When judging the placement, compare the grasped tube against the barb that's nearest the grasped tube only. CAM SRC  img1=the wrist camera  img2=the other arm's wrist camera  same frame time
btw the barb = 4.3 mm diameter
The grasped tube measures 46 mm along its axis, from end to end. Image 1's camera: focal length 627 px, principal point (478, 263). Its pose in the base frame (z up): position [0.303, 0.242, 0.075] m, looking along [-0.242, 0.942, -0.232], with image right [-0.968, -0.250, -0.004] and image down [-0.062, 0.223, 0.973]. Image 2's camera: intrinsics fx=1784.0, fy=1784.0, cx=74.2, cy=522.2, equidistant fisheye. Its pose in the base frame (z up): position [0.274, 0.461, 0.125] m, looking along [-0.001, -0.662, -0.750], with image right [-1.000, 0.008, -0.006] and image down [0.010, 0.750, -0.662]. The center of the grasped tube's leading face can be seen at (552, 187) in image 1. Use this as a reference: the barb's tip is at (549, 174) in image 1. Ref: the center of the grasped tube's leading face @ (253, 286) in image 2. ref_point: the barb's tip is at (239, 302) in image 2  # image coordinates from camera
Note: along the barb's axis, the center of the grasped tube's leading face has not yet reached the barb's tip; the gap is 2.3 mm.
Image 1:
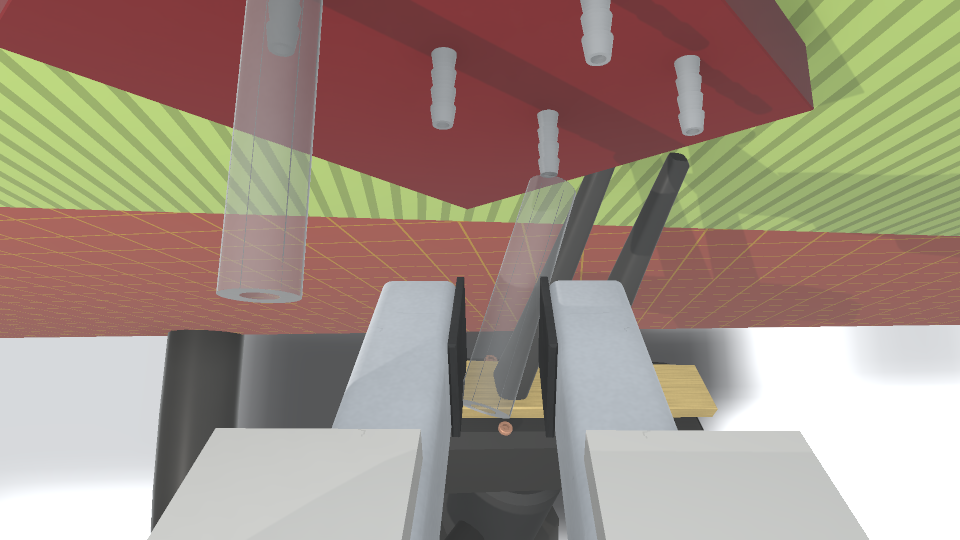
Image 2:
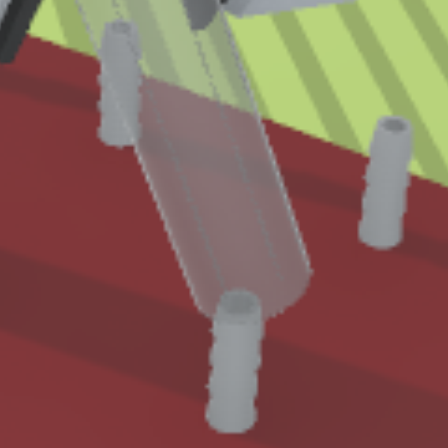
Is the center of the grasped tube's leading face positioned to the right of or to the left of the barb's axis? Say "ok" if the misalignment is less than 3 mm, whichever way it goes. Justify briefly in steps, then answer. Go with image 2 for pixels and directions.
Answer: Leading end at (253, 286), barb at (239, 302)
Gap along the axis ≈ 2.3 mm
Pushed straight on, it lands at (251, 308)
Its miss has a component of 12.3 px right
Scale that way ≈ 12.28 px/mm
Offset = 12.3 / 12.28 = 1.0 mm
So: ok

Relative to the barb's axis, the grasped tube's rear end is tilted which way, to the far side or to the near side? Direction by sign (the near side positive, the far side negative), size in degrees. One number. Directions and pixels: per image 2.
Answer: -1

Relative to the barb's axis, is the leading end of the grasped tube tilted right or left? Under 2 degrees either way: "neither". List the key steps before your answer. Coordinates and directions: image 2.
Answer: Leading end at (253, 286)
20 mm back along its center line: (179, 83)
If it were straight, that would be at (269, 81)
The difference has a component of 90.4 px left
At about 13.62 px/mm, that's 90.4 / 13.62 = 6.6 mm
Its rear end leans asin(6.6 / 20) = 19° that way, so its leading end points right
So: Right
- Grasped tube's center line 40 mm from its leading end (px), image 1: (493, 376)
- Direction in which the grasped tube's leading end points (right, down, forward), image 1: [0.30, -0.88, 0.36]
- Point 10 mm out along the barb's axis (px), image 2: (247, 206)
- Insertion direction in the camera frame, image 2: [0.01, 0.66, 0.75]
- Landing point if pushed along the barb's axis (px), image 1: (552, 176)

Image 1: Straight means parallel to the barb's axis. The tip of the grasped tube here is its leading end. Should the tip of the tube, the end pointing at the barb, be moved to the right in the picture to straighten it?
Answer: No

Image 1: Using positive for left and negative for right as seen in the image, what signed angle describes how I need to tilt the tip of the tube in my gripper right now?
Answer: 16°
